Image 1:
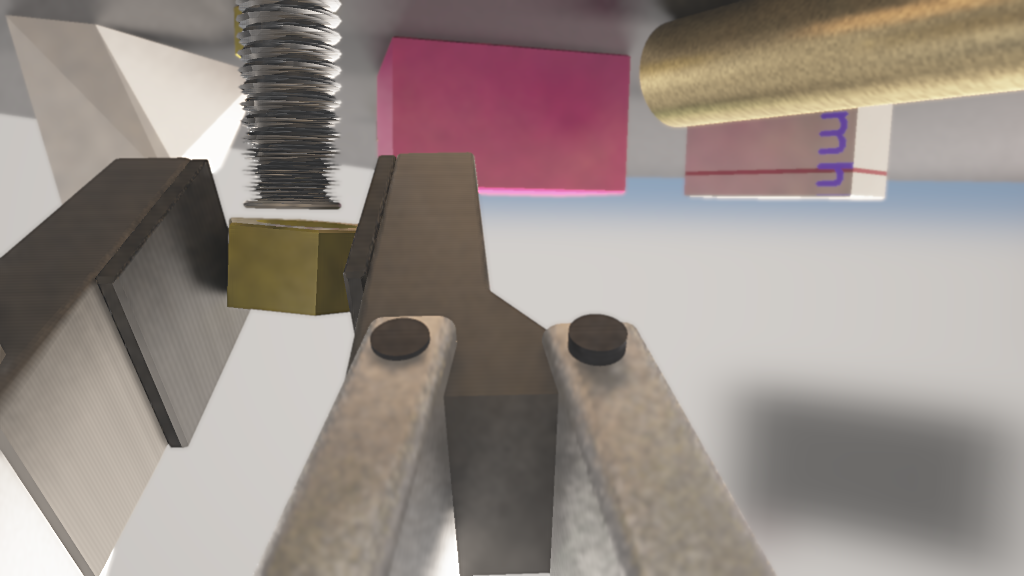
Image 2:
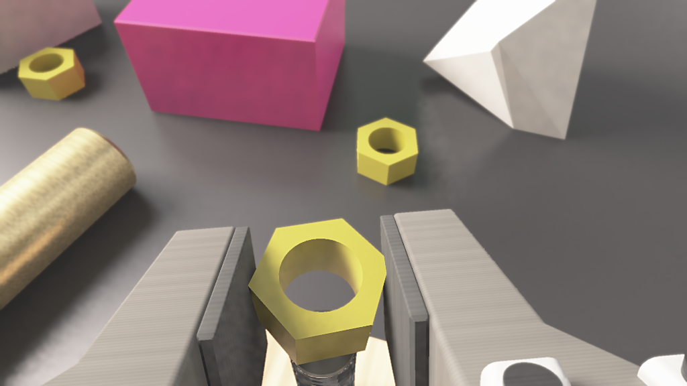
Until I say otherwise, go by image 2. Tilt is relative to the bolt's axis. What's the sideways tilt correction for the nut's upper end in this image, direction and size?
Left, 3°

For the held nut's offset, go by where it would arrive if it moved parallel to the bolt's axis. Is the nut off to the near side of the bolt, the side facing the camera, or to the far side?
far
